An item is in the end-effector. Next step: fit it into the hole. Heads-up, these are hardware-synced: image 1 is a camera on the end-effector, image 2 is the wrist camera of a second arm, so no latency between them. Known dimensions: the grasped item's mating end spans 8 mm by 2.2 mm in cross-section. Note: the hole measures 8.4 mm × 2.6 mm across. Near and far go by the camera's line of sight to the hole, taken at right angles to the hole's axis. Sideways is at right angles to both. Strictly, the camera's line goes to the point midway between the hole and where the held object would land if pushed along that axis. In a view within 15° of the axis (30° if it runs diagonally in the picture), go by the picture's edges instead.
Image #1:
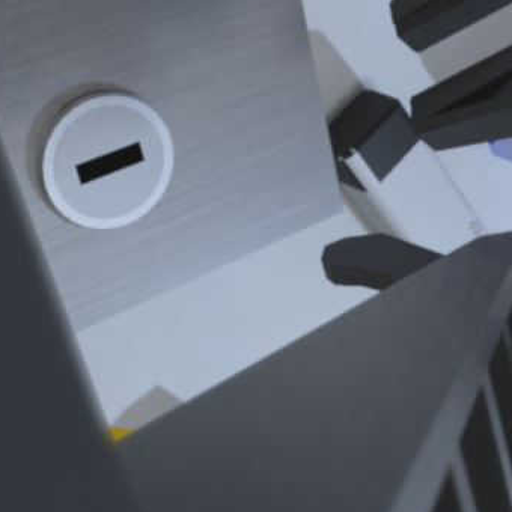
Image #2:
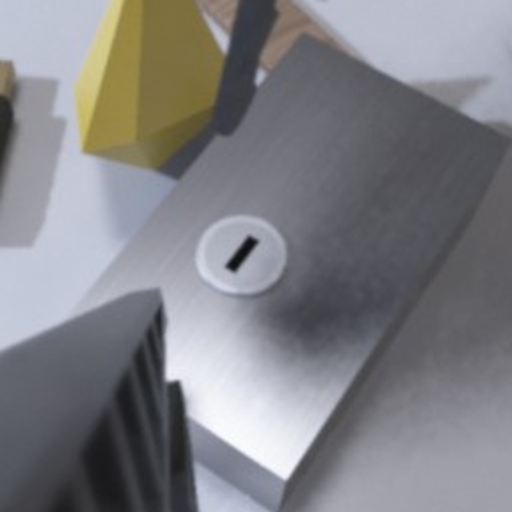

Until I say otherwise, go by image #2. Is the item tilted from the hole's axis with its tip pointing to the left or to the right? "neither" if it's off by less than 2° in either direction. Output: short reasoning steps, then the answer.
Tip at [228, 127]
20 mm back along its center line: [256, 22]
If it were straight, that would be at [227, 19]
The difference has a component of 28.7 px to the right
At about 8.55 px/mm, that's 28.7 / 8.55 = 3.4 mm
Its back end leans asin(3.4 / 20) = 10° that way, so its tip points to the left
Answer: left
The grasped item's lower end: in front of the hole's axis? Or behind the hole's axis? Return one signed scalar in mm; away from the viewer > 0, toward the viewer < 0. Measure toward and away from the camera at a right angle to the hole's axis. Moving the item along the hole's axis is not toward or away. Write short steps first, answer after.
Image #2: tip at [228, 127], hole at [242, 254]
Image #1: tip at [337, 251], hole at [110, 162]
Let g be the gap along the axis, d the offset away from image #2's camera, and s the offset to the right in image #2
s ≈ -2.3 mm
In image #2 it looks 17.5 mm out along the axis: 0.48 g + 0.88 d + 0.01 s = 17.5
In image #1 it looks 23.4 mm out along the axis: 0.51 g - 0.15 d - 0.85 s = 23.4
Solving: g = 41.3 mm, d = -2.6 mm
Answer: -2.6
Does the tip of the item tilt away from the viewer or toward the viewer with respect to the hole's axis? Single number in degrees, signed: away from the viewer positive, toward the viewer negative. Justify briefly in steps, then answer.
Tip at [228, 127]
20 mm back along its center line: [256, 22]
If it were straight, that would be at [227, 19]
The difference has a component of 0.8 px toward the viewer
At about 6.62 px/mm, that's 0.8 / 6.62 = 0.1 mm
Its back end leans asin(0.1 / 20) = 0° that way
Answer: 0
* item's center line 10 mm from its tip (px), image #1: [386, 270]
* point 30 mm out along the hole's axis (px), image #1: [246, 231]
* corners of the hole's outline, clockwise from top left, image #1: [74, 165], [139, 141], [144, 160], [80, 185]
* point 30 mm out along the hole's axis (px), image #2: [244, 158]
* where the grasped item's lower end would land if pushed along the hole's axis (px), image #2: [229, 267]
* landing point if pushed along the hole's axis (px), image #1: [138, 154]
